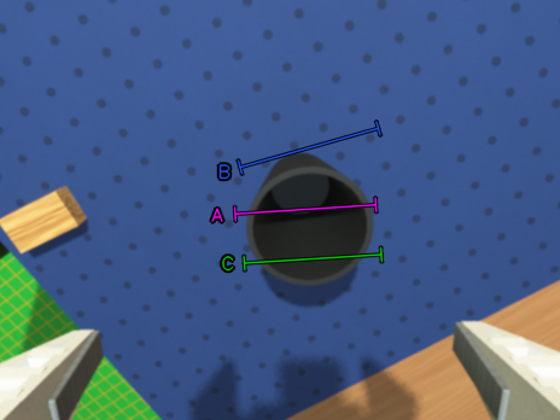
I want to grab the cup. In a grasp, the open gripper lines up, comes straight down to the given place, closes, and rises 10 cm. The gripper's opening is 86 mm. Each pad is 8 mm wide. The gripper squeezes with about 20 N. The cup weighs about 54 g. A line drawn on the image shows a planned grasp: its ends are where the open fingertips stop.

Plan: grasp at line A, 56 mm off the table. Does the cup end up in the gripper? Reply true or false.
true
